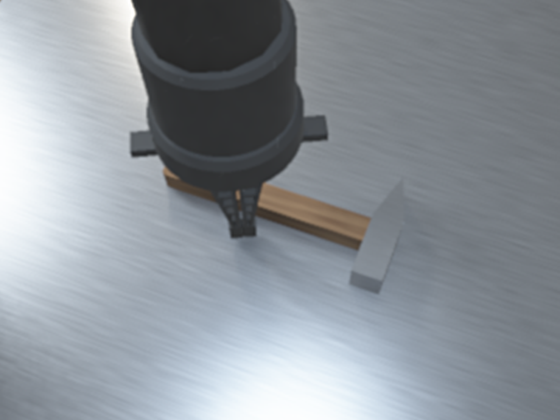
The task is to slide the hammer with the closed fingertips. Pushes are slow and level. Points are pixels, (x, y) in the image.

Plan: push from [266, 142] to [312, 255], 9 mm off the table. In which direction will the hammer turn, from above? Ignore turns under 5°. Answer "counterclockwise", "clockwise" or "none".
counterclockwise
